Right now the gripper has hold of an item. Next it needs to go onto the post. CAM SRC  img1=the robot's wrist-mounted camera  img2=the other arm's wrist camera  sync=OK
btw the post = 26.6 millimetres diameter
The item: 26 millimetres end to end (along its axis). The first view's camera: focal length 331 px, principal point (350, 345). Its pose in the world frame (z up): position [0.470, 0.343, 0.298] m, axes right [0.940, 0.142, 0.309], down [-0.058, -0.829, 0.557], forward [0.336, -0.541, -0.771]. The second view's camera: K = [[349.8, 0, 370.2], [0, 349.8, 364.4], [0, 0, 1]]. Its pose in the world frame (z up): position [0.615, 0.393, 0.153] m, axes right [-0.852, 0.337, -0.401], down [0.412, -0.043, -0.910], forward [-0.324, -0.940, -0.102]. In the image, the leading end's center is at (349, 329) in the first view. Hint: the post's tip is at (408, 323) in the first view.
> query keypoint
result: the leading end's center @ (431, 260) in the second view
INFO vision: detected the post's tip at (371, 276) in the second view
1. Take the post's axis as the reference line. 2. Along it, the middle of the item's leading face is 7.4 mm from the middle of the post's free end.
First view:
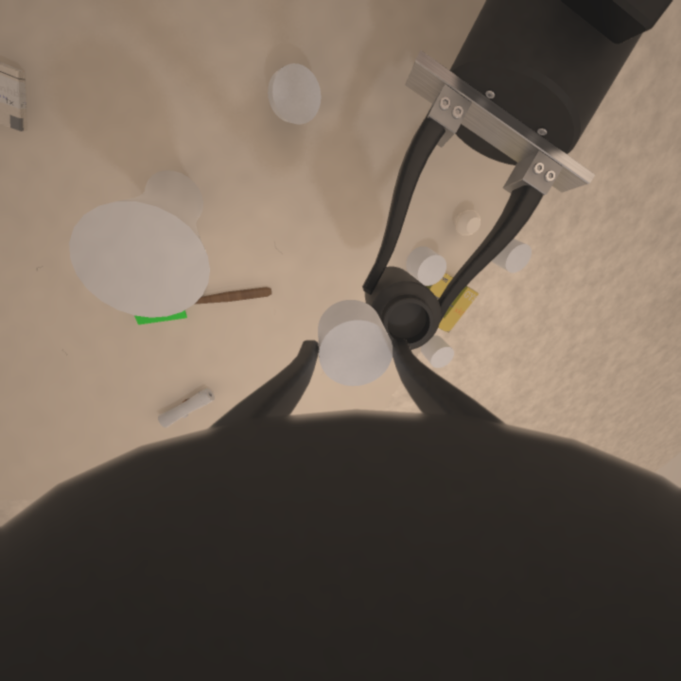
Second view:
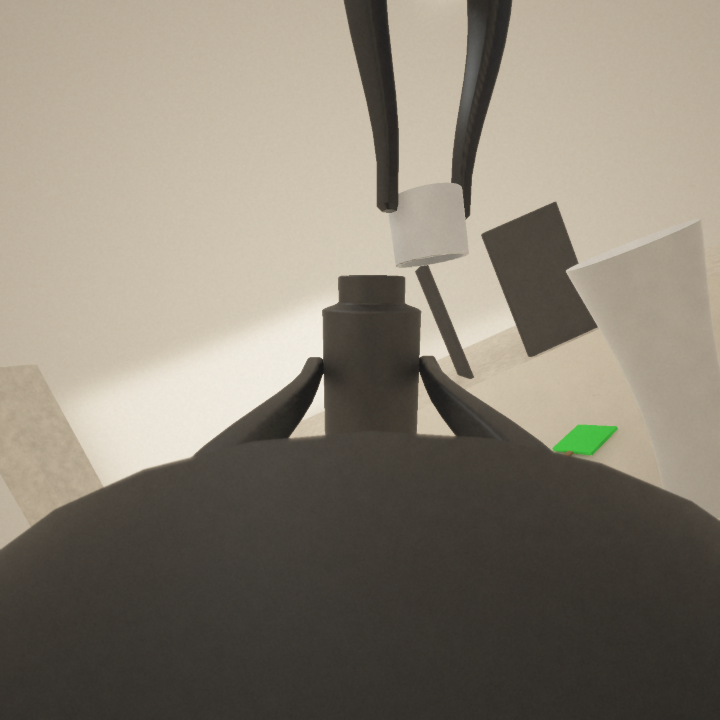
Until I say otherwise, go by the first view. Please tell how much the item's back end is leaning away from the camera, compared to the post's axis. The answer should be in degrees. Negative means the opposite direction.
8.8

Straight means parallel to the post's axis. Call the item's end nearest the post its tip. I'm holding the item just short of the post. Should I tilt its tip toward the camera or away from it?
Away from the camera.

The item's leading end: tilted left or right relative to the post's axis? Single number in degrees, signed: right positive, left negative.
-4.2

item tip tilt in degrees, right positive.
-4.2
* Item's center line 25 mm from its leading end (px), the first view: (355, 353)
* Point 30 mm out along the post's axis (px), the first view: (420, 342)
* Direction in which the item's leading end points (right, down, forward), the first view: [-0.11, -0.44, 0.89]
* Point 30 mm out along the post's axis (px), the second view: (372, 194)
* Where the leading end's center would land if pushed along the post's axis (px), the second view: (431, 278)
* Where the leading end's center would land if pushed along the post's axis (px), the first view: (349, 325)

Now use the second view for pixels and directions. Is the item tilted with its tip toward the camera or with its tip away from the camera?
It's tilted 2.3° with its tip toward the camera.

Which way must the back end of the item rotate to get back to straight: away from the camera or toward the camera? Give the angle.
Toward the camera, 2.3°
